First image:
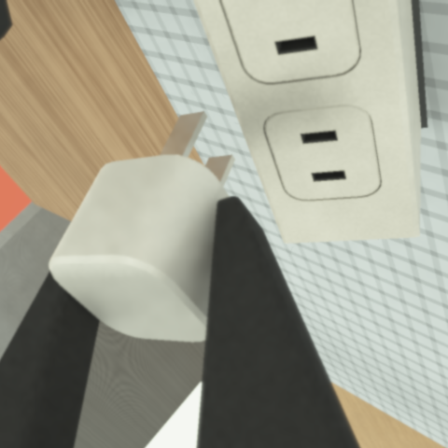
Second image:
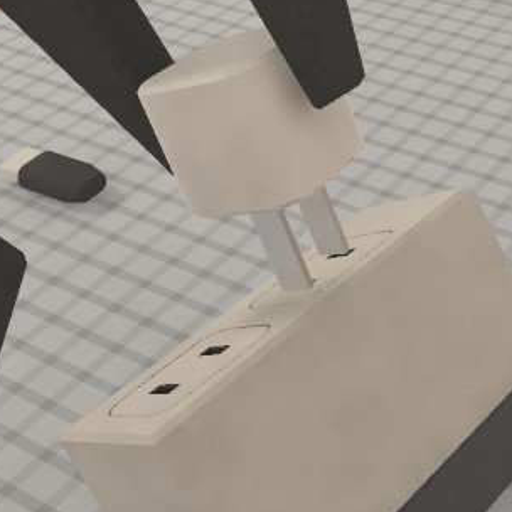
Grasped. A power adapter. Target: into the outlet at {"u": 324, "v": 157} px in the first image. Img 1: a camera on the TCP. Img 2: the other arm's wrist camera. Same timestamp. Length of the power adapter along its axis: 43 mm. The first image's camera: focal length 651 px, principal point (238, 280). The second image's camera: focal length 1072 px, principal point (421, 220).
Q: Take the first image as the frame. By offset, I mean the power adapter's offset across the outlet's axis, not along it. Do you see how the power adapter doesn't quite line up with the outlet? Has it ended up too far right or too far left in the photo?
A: It's ended up too far left.

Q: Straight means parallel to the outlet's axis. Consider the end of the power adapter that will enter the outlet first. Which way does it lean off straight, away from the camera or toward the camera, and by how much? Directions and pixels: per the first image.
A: Toward the camera, 3.4°

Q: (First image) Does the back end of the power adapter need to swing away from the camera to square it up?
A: No

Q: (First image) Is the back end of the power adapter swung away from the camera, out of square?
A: Yes

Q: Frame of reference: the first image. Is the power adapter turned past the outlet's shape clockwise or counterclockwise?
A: counterclockwise

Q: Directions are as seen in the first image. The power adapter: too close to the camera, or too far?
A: Too close

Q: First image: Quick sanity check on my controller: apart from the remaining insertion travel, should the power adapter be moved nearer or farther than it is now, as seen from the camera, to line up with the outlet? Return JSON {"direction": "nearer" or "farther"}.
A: {"direction": "farther"}

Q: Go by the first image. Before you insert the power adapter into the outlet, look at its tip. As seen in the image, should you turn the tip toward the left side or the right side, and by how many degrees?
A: The left side, 9.2 degrees

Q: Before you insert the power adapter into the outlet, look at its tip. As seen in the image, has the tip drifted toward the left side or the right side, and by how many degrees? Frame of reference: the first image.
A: The right side, 9.2 degrees

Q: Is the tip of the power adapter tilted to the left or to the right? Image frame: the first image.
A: The tip is tilted to the right.
